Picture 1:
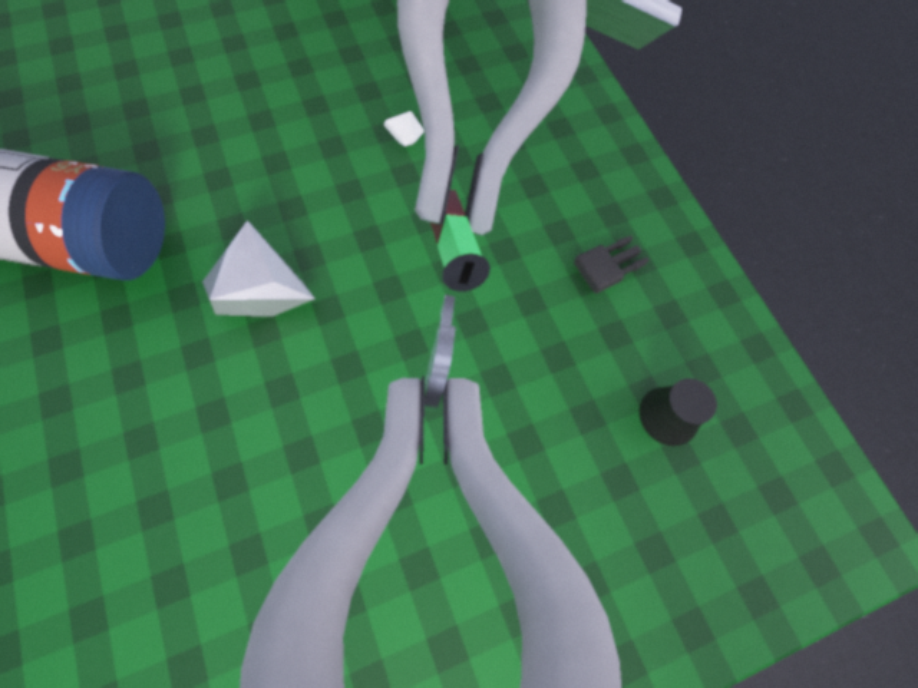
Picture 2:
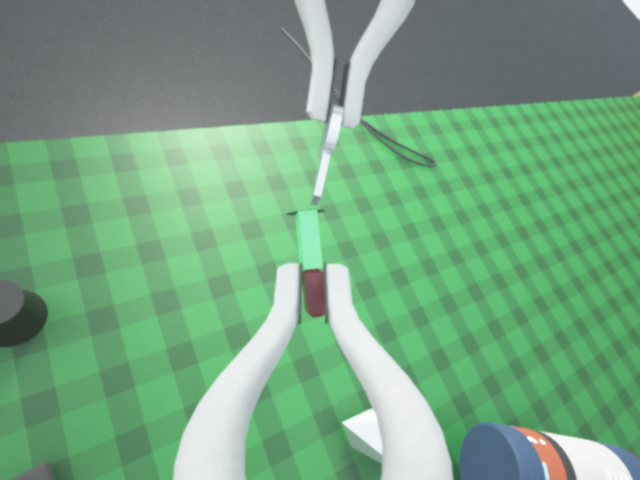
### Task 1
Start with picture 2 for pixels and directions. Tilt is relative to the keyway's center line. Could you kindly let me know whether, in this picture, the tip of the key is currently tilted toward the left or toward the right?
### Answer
The tip is tilted toward the left.
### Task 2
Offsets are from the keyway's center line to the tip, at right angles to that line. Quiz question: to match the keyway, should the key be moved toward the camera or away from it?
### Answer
Toward it
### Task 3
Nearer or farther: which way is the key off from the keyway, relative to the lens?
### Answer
Farther
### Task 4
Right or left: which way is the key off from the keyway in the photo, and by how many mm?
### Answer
Right, 3.2 mm
